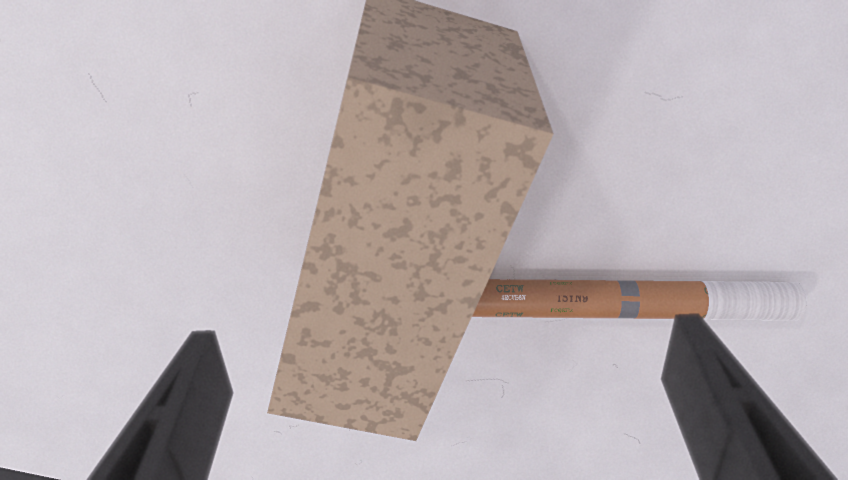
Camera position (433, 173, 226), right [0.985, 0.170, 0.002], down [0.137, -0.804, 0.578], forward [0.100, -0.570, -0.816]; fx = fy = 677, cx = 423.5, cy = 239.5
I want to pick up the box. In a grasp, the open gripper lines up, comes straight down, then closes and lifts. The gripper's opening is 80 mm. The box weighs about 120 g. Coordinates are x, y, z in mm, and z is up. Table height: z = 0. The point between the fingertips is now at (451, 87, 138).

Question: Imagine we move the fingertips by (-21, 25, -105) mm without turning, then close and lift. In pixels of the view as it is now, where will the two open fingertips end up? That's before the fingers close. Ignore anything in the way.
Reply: (238, 25) and (520, 12)

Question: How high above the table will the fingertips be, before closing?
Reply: 33 mm

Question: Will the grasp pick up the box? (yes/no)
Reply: no
